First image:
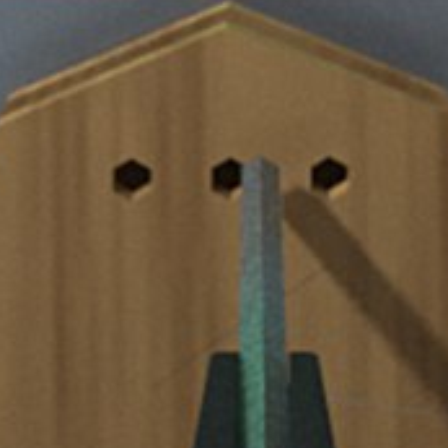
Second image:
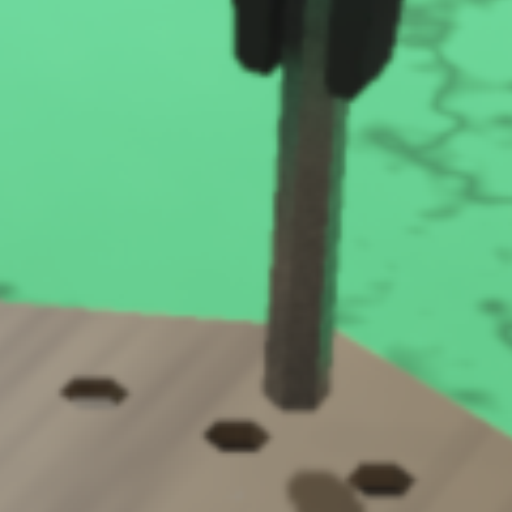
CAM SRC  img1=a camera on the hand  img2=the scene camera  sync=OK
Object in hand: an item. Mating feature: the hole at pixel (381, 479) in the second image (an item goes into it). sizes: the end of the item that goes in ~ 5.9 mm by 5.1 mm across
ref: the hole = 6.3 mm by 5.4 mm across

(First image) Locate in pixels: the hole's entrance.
[329, 178]
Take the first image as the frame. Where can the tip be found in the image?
[260, 175]
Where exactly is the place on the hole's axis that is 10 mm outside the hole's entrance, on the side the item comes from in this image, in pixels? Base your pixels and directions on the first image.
[333, 220]
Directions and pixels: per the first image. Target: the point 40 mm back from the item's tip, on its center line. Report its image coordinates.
[263, 416]
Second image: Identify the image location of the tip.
[296, 397]
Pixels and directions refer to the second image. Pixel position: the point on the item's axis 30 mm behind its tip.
[314, 105]
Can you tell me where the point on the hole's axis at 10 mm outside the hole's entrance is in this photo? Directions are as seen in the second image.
[390, 382]
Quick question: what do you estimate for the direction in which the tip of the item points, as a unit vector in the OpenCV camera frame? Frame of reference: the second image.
[-0.09, 0.83, 0.55]
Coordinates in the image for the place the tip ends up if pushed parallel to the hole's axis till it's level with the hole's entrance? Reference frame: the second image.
[293, 435]
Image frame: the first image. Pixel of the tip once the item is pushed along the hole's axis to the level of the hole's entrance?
[260, 159]
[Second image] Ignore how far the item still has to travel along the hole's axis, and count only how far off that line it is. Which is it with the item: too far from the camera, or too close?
Too far from the camera, 6.1 mm.
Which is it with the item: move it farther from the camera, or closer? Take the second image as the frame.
Move it closer to the camera, 6.1 mm.
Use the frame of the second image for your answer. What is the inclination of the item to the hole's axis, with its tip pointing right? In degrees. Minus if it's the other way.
+1
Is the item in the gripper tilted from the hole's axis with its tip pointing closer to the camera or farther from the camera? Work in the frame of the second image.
Farther
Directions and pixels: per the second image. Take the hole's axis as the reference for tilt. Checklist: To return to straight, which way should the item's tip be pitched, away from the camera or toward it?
The tip should be pitched 3° toward the camera.
